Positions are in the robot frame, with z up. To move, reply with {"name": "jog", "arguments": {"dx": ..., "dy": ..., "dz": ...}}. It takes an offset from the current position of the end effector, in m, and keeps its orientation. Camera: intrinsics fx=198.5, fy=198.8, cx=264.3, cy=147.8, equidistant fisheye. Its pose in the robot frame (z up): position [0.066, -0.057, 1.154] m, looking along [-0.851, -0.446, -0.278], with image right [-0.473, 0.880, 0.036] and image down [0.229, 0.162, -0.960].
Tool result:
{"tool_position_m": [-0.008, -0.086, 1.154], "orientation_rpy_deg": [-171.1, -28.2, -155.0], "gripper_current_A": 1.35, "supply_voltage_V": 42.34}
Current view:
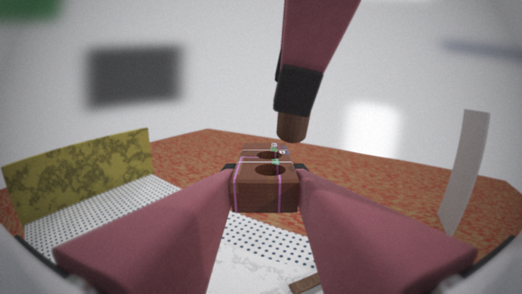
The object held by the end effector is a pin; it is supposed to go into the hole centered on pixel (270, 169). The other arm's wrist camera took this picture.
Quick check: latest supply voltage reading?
42.34 V
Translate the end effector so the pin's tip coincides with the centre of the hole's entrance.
{"name": "jog", "arguments": {"dx": 0.009, "dy": -0.006, "dz": -0.015}}
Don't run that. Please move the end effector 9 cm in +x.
{"name": "jog", "arguments": {"dx": 0.090, "dy": 0.000, "dz": 0.000}}
